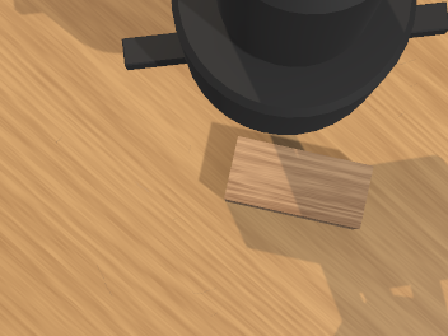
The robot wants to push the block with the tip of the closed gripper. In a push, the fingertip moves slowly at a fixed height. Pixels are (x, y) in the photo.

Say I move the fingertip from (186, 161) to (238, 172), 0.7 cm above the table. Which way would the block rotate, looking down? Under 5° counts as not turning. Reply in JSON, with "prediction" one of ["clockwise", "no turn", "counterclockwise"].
{"prediction": "no turn"}
